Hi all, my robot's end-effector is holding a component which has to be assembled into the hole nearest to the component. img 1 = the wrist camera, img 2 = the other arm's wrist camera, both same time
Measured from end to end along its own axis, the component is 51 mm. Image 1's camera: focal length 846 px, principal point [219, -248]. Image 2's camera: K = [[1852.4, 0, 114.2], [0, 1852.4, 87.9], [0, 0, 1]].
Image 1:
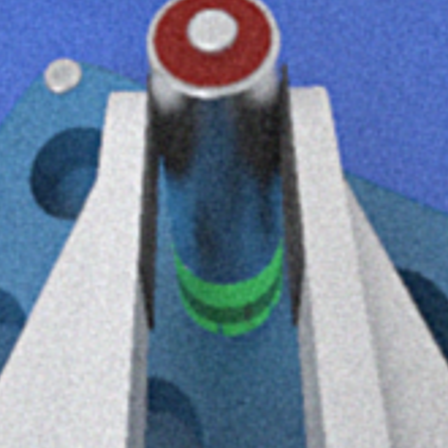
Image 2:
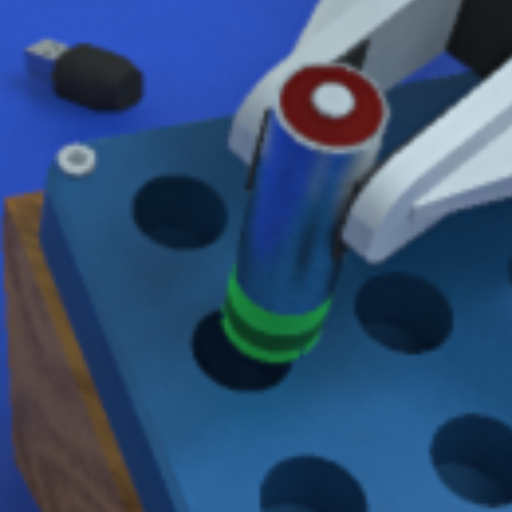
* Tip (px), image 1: [229, 278]
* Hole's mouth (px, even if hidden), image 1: [229, 243]
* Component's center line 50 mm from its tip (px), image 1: [212, 35]
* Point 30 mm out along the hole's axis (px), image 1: [228, 131]
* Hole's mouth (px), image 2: [242, 348]
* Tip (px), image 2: [271, 320]
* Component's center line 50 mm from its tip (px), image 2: [331, 104]
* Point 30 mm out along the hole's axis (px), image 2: [280, 216]
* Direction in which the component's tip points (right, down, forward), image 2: [-0.08, 0.63, 0.78]
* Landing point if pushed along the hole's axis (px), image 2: [268, 328]
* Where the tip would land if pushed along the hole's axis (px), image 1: [230, 285]
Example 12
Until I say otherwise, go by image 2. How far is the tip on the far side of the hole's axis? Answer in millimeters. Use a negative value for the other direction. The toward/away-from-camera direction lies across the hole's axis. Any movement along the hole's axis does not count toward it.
+4.7
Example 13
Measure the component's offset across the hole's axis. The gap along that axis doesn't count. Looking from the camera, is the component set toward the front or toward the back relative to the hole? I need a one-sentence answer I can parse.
It is set toward the back.
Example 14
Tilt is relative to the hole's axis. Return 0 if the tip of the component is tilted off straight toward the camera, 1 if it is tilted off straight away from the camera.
1
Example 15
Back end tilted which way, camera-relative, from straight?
Toward the camera.
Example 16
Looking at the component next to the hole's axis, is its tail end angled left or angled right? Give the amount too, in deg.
Left, 1°
